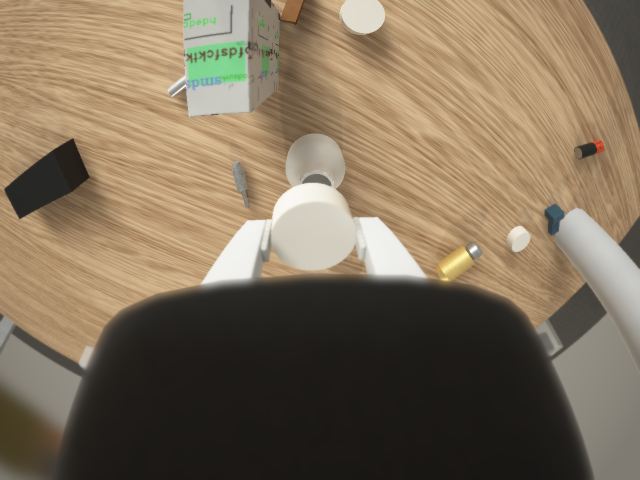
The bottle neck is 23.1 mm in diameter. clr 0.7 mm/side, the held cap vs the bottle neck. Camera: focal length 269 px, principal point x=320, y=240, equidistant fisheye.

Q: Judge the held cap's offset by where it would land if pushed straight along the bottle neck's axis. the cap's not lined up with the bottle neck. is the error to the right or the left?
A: to the left

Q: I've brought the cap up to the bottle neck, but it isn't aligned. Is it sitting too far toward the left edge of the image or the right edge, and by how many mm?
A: The left edge, 2.8 mm

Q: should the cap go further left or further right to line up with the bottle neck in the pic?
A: further right

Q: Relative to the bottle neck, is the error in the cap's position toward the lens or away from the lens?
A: Toward the lens

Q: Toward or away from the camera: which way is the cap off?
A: Toward the camera
